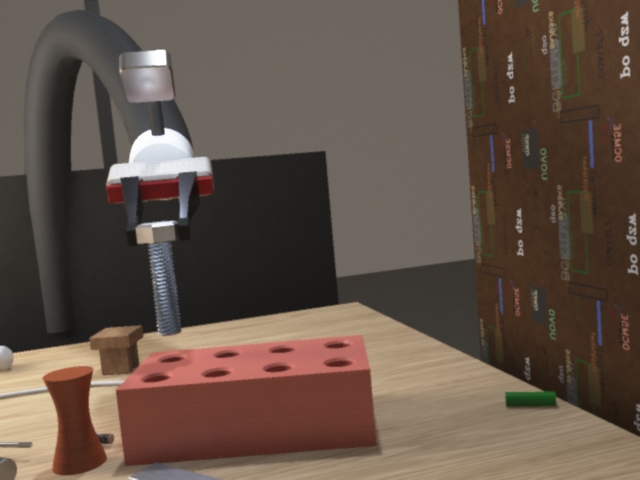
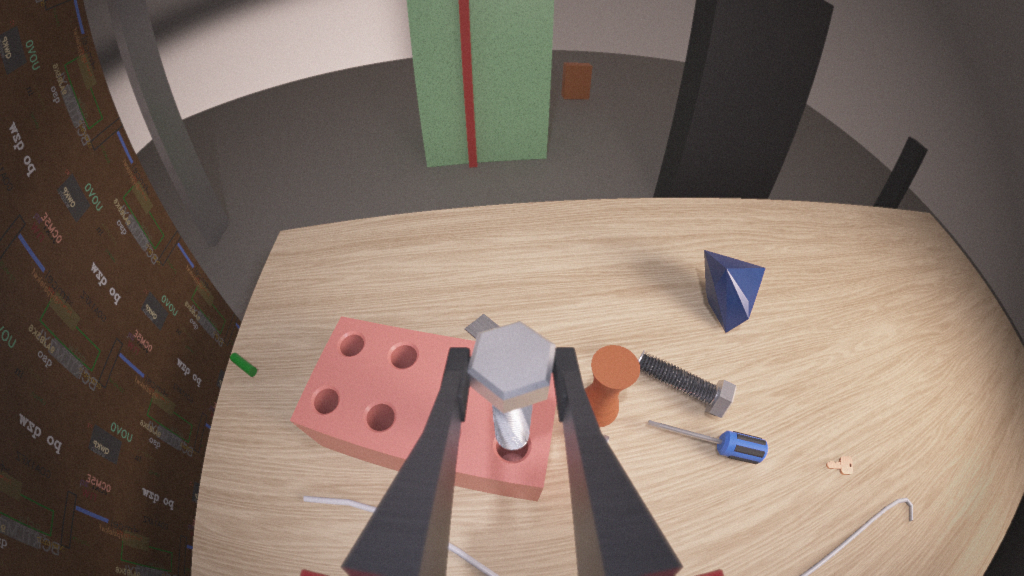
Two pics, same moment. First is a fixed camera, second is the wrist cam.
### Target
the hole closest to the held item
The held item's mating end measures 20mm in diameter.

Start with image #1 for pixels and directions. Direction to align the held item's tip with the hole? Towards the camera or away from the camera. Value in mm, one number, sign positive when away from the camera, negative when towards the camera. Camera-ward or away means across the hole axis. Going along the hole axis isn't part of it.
0
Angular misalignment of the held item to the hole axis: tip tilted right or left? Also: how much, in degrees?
0°
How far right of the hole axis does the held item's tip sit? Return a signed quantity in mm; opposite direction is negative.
0
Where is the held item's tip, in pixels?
(169, 333)
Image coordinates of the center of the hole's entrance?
(172, 358)
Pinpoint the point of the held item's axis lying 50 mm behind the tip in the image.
(163, 274)
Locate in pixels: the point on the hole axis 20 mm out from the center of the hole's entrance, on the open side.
(170, 334)
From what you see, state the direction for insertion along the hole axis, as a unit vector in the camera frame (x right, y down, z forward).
[0.09, 0.99, 0.10]
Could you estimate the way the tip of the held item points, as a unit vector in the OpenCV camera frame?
[0.09, 0.99, 0.10]
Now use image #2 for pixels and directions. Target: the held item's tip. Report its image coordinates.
(512, 435)
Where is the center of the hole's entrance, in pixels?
(512, 445)
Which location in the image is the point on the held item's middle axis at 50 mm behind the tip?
(512, 401)
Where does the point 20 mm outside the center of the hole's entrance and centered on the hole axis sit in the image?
(512, 435)
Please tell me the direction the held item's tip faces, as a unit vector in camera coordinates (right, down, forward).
[0.00, 0.66, 0.75]
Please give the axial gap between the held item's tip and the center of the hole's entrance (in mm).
21 mm
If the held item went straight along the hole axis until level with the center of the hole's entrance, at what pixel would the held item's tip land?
(512, 445)
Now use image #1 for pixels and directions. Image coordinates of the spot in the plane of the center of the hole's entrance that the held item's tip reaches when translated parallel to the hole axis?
(172, 358)
